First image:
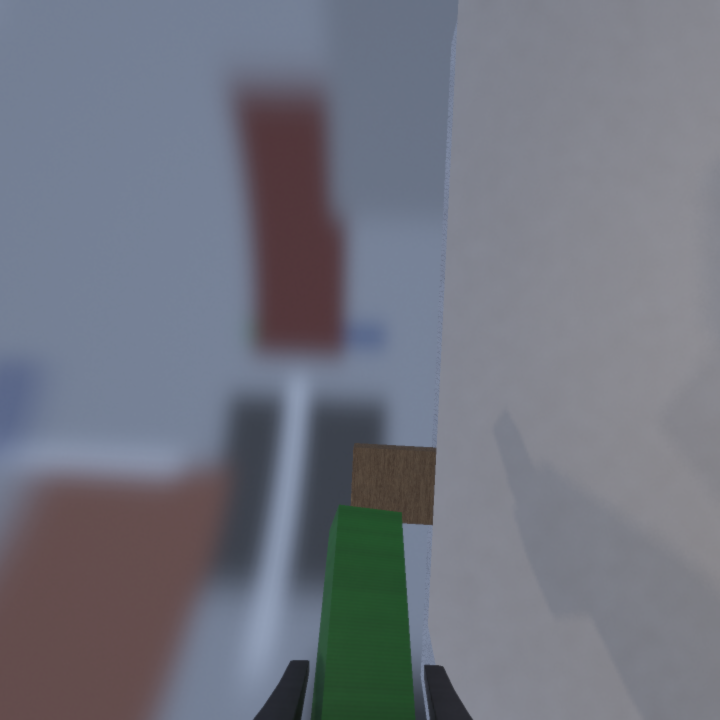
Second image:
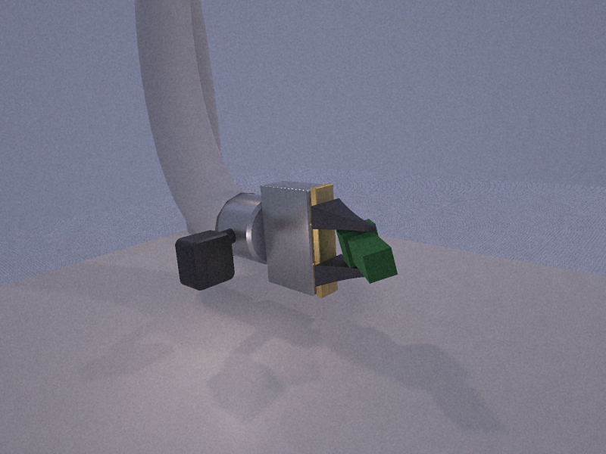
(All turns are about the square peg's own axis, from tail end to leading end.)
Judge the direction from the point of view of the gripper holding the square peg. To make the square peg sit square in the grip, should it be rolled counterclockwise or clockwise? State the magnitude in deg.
12.7 degrees counterclockwise
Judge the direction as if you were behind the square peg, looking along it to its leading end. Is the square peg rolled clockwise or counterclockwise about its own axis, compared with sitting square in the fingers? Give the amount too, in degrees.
12.7 degrees clockwise
